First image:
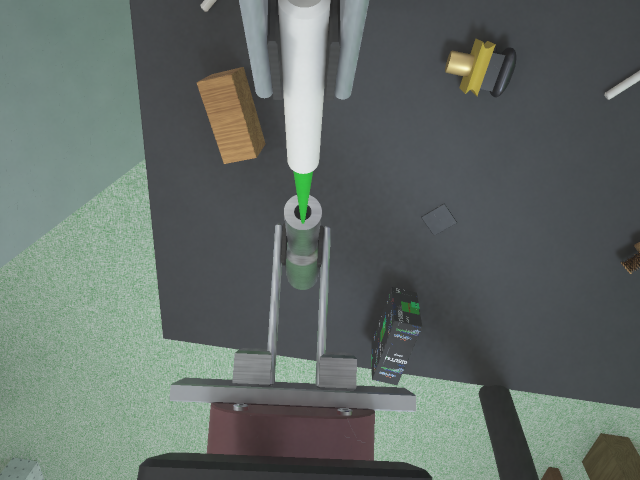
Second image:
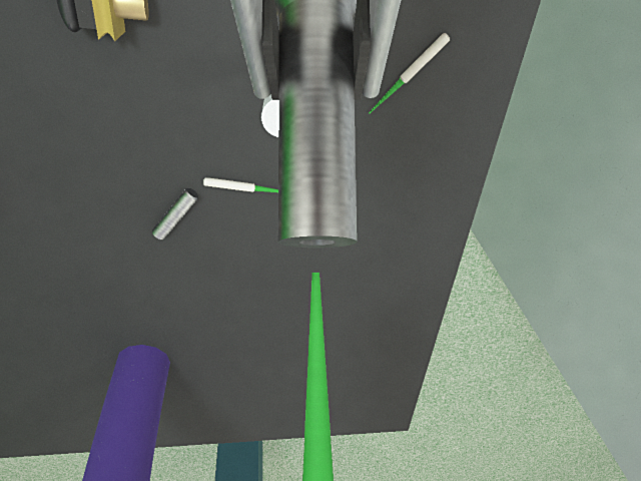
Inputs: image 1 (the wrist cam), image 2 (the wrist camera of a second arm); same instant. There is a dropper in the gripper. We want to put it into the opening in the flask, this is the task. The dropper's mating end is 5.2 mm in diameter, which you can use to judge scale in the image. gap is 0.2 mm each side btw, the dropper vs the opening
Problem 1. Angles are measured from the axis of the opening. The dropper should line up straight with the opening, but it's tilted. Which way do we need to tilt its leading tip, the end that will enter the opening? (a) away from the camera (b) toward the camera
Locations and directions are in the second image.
a
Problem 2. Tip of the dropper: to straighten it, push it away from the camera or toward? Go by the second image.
Away
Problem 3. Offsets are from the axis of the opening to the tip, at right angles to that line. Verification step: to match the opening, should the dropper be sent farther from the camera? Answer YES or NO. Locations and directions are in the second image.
YES
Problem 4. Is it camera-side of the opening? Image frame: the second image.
Yes.
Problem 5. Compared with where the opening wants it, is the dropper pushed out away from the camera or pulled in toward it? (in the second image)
Pulled in
